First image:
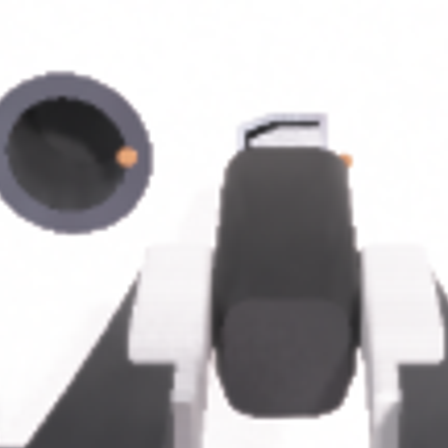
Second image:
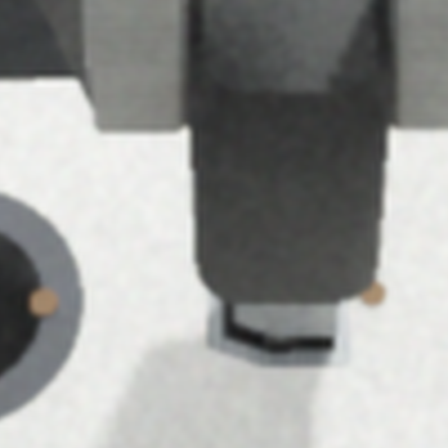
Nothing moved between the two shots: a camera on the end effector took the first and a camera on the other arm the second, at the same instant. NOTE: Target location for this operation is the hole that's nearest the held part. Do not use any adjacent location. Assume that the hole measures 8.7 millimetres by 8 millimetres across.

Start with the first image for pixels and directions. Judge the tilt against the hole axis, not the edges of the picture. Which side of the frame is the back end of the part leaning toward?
Right

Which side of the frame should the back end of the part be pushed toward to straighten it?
Left

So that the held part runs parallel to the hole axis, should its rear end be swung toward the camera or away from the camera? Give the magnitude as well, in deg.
1° away

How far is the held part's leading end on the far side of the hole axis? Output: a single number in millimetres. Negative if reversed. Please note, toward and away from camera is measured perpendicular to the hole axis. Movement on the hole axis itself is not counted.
-0.3

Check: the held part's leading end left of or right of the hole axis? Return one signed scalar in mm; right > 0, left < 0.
0.6

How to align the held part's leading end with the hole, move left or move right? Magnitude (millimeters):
0.6 mm left

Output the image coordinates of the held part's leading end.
[286, 162]

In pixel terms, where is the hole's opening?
[281, 158]

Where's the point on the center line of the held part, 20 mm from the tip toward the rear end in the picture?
[286, 244]

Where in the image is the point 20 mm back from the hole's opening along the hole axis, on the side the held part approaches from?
[269, 240]

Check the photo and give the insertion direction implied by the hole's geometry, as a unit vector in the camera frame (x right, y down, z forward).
[0.05, -0.44, 0.89]

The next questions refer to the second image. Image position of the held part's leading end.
[285, 286]

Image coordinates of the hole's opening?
[278, 297]

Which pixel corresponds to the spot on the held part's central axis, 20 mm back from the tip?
[287, 164]

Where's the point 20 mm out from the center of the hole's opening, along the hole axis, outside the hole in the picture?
[262, 177]

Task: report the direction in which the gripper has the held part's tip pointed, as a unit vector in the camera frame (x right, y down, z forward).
[0.00, 0.40, 0.92]

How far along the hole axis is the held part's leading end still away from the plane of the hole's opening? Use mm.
1.4 mm

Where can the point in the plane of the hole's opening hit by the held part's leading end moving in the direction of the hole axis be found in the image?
[286, 294]

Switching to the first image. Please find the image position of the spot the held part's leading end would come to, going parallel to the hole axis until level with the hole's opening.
[286, 157]
